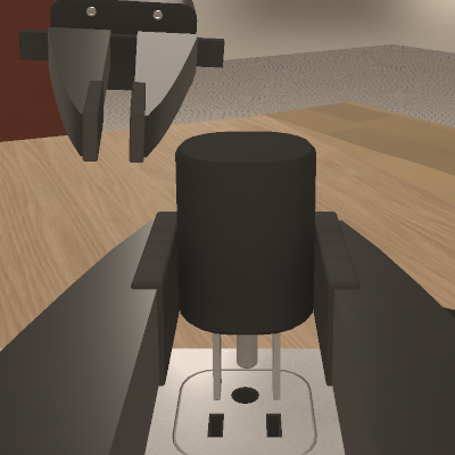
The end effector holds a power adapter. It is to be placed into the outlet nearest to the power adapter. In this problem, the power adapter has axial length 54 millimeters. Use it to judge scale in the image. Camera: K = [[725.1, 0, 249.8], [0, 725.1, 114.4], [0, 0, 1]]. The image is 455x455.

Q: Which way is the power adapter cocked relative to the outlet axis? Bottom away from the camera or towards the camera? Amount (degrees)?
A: 0 degrees

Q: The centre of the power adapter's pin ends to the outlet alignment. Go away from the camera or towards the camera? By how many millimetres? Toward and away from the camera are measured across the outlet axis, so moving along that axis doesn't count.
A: 0 mm

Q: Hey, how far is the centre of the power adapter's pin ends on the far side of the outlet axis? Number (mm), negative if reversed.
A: 0
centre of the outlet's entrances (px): (245, 410)
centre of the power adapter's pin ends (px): (246, 378)
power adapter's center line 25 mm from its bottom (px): (246, 275)
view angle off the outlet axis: 55 degrees
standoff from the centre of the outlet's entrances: 8 mm
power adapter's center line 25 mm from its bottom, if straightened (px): (246, 275)
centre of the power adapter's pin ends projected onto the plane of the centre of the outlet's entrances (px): (247, 410)
